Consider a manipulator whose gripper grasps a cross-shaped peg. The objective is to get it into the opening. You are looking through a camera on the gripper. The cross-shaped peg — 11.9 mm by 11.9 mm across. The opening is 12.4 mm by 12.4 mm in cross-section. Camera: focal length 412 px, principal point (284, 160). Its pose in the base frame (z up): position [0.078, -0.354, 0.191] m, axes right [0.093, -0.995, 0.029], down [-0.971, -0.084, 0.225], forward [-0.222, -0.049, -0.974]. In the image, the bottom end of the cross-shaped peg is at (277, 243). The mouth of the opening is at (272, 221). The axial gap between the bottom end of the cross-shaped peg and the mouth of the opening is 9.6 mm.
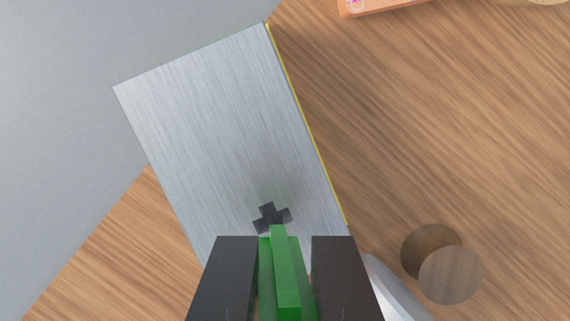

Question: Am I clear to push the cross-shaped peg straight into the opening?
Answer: Not yet. Tilt the cross-shaped peg's tail end 3 degrees left, pivoting on its leading end. Roll it 22 degrees counterclockwise, as seen from its tail end. Shift the cross-shaped peg 1 mm left and 3 mm closer to the camera. Then slide it straight in.

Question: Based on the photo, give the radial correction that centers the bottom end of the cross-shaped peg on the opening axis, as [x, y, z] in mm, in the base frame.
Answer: [3.2, 1.6, 0.0]

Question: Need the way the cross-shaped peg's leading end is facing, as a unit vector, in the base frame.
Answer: [-0.02, 0.04, -1.00]

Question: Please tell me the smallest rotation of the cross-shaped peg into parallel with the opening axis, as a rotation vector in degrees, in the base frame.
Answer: [-2, -1, 0]

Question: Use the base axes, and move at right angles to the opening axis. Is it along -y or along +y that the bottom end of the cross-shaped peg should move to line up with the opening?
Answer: +y

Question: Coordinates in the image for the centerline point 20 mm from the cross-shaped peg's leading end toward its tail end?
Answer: (281, 275)

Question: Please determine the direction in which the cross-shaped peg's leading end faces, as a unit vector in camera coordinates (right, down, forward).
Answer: [-0.07, -0.20, 0.98]

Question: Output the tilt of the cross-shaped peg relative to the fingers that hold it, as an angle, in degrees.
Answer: 5

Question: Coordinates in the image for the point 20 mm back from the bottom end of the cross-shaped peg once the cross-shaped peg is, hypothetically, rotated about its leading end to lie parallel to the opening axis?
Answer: (278, 277)

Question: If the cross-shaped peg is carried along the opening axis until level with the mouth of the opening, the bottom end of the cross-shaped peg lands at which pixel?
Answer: (277, 230)

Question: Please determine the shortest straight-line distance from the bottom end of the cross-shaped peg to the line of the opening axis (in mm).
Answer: 4
